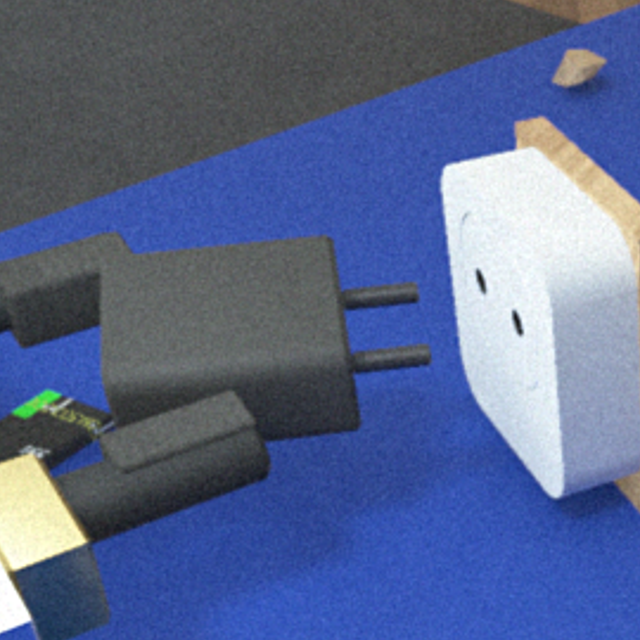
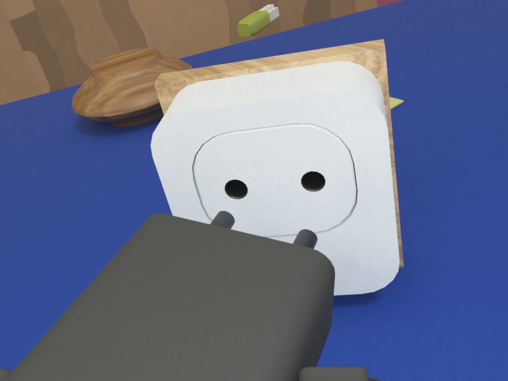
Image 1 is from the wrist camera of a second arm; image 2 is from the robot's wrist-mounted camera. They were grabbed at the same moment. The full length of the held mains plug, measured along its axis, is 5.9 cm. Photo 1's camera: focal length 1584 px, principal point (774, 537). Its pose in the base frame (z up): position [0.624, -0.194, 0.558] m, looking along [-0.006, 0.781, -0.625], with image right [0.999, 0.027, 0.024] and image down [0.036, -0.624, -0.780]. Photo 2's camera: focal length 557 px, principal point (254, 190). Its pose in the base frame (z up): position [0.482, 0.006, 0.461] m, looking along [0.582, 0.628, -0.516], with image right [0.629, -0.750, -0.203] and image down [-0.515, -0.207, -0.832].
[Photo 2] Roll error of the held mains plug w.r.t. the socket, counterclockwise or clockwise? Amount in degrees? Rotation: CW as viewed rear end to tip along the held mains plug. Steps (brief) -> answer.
Across its tip, its midline runs from (218, 215) to (317, 238)
Matched to the socket, that would run from (219, 223) to (317, 230)
So it's rolled about 11° clockwise
=> clockwise, 11 degrees
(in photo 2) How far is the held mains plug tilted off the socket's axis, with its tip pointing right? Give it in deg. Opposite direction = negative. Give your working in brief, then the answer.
Tip at (266, 226)
30 mm back along its center line: (206, 326)
If it were straight, that would be at (246, 330)
The difference has a component of 40.4 px left
At about 5.7 px/mm, that's 40.4 / 5.7 = 7.1 mm
Its rear end leans asin(7.1 / 30) = 14° that way, so its tip points right
=> +14
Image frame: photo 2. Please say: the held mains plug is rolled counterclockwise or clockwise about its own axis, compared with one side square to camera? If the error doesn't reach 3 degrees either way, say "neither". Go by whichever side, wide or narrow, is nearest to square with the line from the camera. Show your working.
Across its tip, its midline runs from (218, 215) to (317, 238)
Square to the camera, that would run from (221, 199) to (312, 254)
So it's rolled about 25° counterclockwise
=> counterclockwise
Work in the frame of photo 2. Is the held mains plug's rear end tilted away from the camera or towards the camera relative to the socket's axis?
away
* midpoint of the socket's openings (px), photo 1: (498, 301)
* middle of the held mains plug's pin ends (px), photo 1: (424, 322)
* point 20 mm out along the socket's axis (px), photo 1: (405, 326)
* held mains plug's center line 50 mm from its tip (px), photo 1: (162, 352)
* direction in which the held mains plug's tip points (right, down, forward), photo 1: [0.96, -0.15, 0.24]
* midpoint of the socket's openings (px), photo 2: (274, 185)
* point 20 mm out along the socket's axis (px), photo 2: (264, 236)
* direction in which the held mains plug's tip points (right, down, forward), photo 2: [0.37, -0.54, 0.75]
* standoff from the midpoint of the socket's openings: 16.0 mm
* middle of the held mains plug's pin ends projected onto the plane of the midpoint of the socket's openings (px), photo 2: (274, 186)
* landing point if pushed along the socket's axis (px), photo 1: (499, 303)
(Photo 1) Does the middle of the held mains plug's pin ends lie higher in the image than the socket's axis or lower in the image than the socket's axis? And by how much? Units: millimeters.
lower, 0.3 mm
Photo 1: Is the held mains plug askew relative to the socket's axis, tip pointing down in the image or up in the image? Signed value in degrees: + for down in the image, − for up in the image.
+8
